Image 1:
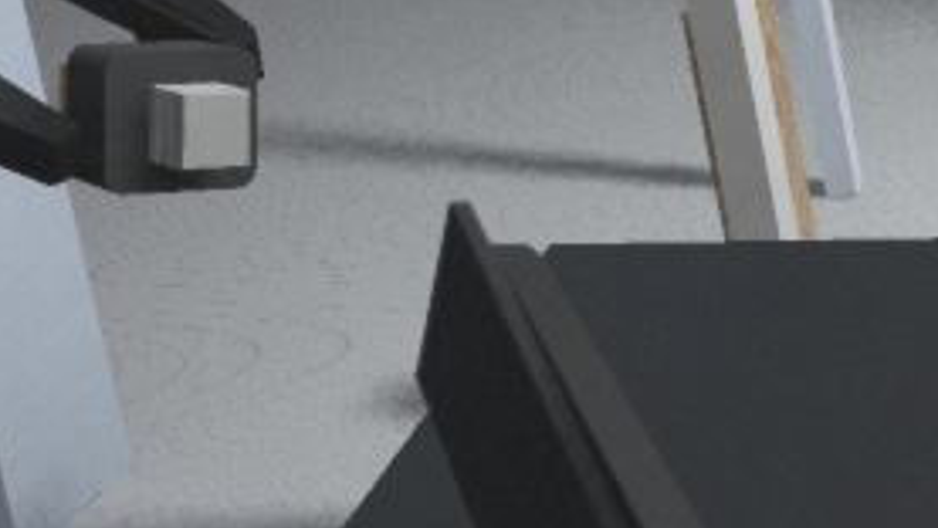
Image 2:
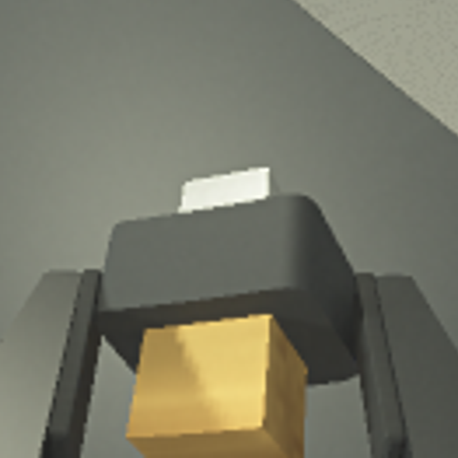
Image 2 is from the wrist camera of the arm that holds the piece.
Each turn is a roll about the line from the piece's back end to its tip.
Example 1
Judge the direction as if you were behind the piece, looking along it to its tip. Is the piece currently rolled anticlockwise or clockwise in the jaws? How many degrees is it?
Anticlockwise, 22°
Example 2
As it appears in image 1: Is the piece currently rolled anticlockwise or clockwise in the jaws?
Clockwise
